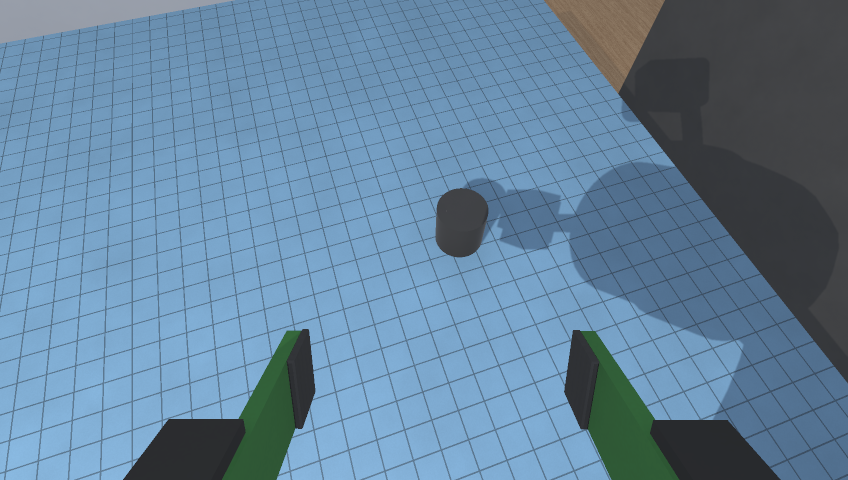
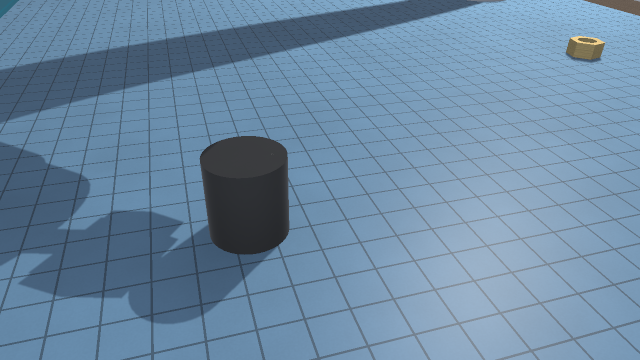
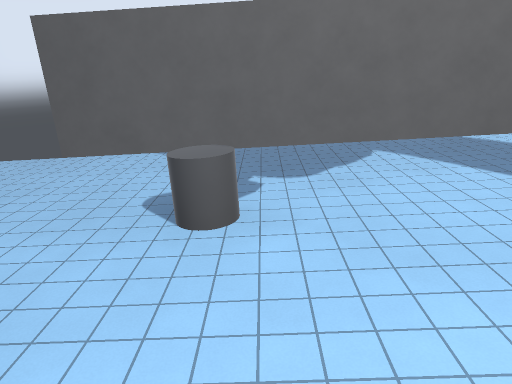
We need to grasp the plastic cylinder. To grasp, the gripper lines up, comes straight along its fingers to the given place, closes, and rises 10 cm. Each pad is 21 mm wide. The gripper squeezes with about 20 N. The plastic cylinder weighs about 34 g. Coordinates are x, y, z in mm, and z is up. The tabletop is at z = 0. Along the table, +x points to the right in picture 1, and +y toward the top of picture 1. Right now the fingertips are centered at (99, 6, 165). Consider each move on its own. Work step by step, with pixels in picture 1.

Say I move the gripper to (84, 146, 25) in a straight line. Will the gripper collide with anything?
Path of the gripper's tip: (440, 360) to (409, 213)
Height above the table: 165 mm to 25 mm
After 173 mm, a finger hits the plastic cylinder at (464, 231).
Answer: Yes

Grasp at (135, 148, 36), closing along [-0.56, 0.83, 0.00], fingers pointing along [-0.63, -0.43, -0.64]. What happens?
Open fingertips: (452, 170) and (514, 238)
Their height above the table: 36 mm
Way in: clear.
The fingers overlap it by 3 mm from their tips.
They meet a corner or a slope.
That's too steep for friction to hold.
Answer: It slips out as the fingers close.
